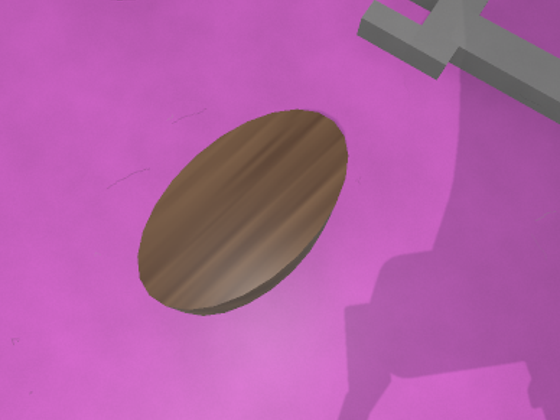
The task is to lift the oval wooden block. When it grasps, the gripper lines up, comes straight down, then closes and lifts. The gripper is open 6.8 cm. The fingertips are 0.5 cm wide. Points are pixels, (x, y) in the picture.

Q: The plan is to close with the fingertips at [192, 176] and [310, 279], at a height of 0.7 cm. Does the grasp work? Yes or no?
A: Yes
